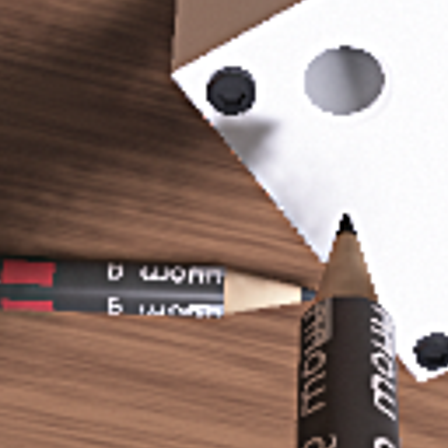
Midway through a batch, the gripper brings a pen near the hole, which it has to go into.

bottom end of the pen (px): (346, 216)
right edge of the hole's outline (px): (385, 82)
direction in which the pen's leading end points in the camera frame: [0.00, -0.66, 0.75]
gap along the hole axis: 24.6 mm
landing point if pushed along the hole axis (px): (335, 96)
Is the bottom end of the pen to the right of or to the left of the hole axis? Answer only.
left
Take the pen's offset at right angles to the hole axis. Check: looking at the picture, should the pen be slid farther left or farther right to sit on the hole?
Farther right
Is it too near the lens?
No
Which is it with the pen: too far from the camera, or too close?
Too far from the camera, 1.4 mm.
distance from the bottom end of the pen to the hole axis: 1.9 mm
